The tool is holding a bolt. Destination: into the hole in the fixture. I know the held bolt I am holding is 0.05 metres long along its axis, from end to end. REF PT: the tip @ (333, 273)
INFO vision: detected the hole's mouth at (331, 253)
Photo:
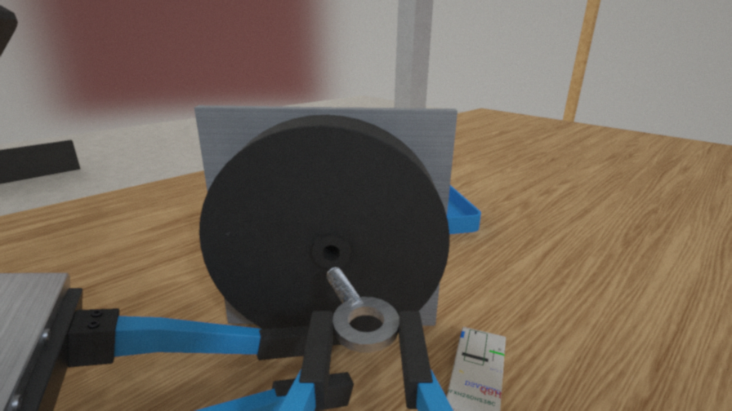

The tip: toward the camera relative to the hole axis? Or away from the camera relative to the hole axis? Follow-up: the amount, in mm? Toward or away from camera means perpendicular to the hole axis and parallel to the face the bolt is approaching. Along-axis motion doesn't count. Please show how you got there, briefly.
Tip at (333, 273), hole at (331, 253)
Gap along the axis ≈ 12.0 mm
Pushed straight in, it lands at (335, 260)
Its miss has a component of 7.2 px away from the camera
Scale that way ≈ 1.69 px/mm
Offset = 7.2 / 1.69 = 4.3 mm
Answer: away, 4.3 mm
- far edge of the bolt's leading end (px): (332, 280)
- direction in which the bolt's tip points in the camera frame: [-0.43, -0.42, 0.80]
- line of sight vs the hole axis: 31°
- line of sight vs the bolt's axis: 42°
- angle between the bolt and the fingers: 26°
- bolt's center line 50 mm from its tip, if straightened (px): (324, 348)
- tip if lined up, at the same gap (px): (329, 265)
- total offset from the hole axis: 5.1 mm
